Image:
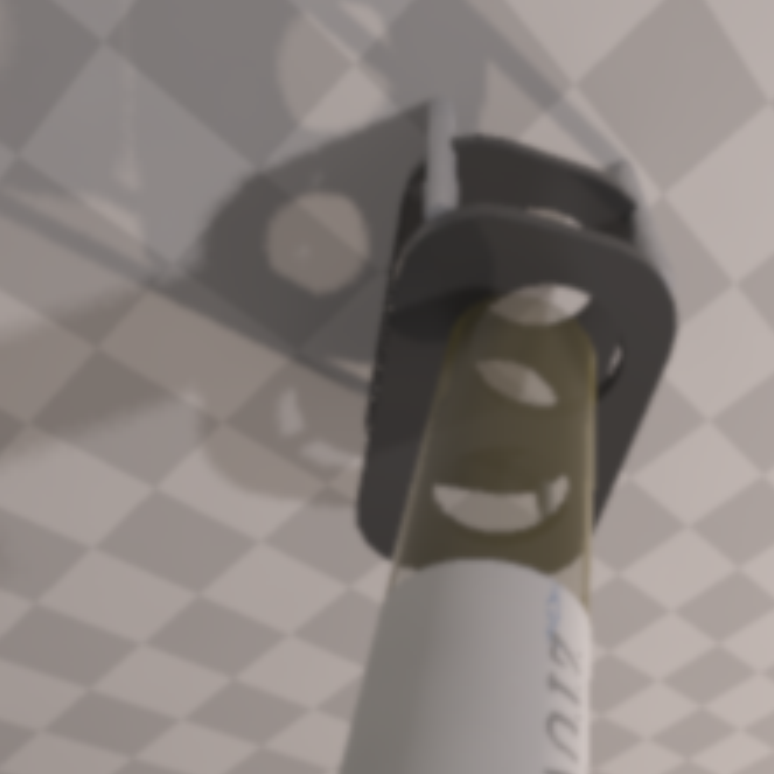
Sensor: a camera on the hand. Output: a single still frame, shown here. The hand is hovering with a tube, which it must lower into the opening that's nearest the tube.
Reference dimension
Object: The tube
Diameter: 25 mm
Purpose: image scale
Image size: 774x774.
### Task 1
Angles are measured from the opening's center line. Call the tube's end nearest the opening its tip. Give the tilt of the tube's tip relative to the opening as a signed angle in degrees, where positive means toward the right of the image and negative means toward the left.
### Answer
+8°
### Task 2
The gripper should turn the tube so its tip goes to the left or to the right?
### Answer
So the tip goes to the left.
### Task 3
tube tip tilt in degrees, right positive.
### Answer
8
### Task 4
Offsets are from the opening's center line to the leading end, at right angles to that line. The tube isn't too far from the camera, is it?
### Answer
No, it isn't.
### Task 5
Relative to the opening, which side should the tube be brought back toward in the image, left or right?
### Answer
Right
